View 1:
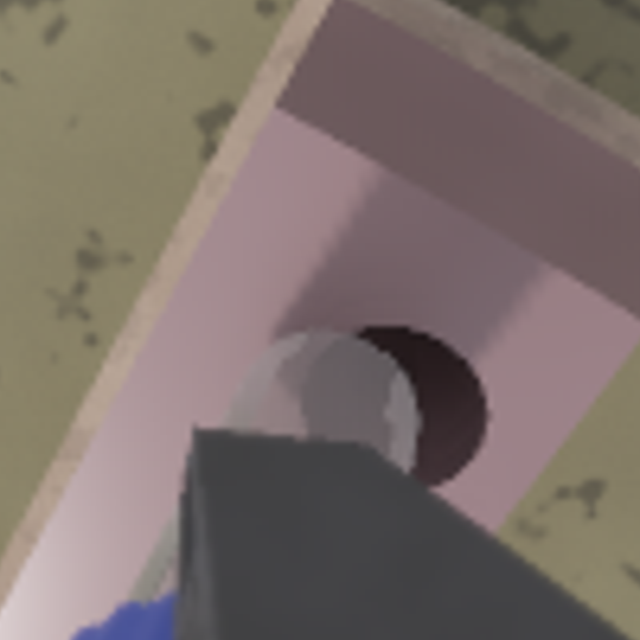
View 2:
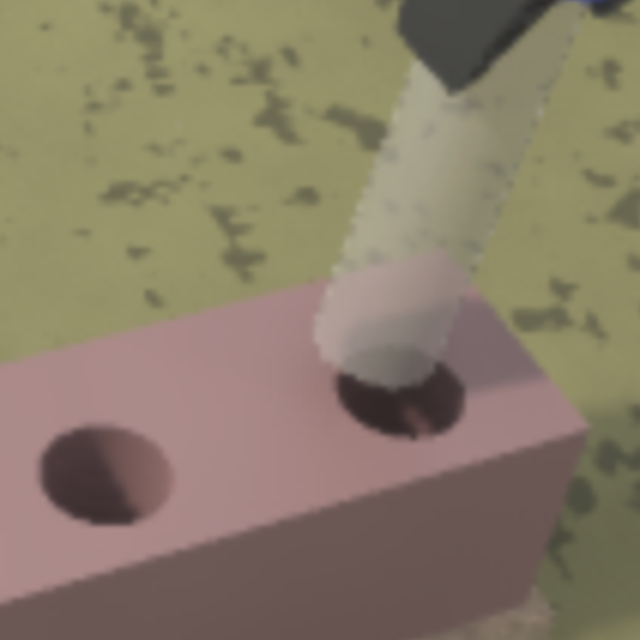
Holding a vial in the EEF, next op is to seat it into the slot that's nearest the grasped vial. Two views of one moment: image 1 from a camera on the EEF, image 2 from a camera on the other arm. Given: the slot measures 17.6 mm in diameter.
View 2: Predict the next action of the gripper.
Swing the vial's back end 6° to the left and 9° toward the viewer, pivoting on its tip. Shift the vial 5 mm to the right and 3 mm toward the viewer. Then slide it straight in.
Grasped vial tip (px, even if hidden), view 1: (327,415)
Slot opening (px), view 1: (393,411)
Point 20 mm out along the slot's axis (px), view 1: (363,529)
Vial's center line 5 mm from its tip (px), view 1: (321,433)
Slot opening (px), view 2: (400,391)
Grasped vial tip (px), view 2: (371,352)
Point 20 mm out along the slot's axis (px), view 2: (430,283)
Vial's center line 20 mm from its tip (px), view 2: (419,232)
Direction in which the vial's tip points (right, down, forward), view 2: [-0.18, 0.76, 0.63]
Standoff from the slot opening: 3 mm
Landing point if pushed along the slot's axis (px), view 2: (367,368)
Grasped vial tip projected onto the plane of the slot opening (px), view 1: (332,398)
